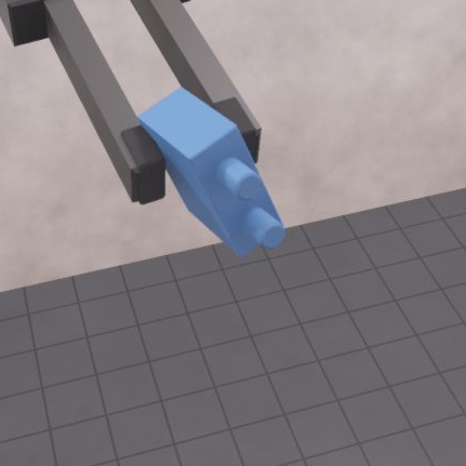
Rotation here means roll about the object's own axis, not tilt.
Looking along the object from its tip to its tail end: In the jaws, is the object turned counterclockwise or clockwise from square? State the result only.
Counterclockwise
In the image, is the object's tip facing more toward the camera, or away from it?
Toward
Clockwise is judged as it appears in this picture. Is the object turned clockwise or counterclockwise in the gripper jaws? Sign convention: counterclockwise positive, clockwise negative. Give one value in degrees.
16.8
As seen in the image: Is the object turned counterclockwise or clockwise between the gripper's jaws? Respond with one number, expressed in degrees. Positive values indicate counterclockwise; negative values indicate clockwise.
16.8
